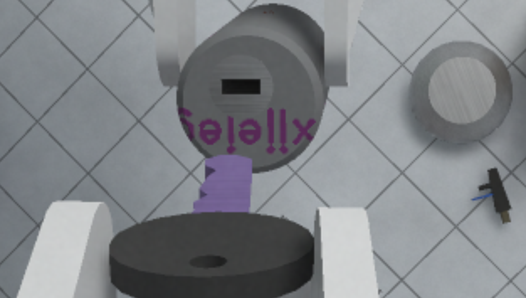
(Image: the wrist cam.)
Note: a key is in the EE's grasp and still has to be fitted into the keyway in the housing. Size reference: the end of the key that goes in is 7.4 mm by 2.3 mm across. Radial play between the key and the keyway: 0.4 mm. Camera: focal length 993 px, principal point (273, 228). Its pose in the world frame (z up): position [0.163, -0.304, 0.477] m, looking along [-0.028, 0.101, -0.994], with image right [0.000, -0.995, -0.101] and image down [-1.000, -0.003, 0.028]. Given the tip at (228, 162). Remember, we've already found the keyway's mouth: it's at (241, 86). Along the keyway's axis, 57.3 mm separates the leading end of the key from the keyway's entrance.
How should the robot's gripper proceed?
Swing the key's rear end 6 degrees left, pivoting on its tip. Shift the key 5.4 mm left and 1.7 mm up in the image. Then push it straight in.
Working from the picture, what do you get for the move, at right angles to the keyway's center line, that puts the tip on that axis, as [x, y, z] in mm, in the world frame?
[1.8, 5.4, 0.5]
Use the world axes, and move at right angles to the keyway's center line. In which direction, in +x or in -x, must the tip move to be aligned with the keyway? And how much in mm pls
+x, 1.8 mm
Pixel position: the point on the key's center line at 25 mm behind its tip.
(220, 208)
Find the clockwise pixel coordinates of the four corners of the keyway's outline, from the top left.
(221, 79), (260, 79), (260, 94), (221, 94)
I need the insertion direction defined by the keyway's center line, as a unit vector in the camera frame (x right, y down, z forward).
[0.10, -0.30, 0.95]
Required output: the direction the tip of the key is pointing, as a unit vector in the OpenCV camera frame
[0.00, -0.30, 0.95]
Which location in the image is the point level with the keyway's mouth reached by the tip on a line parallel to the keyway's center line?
(267, 95)
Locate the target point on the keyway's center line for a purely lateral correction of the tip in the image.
(192, 150)
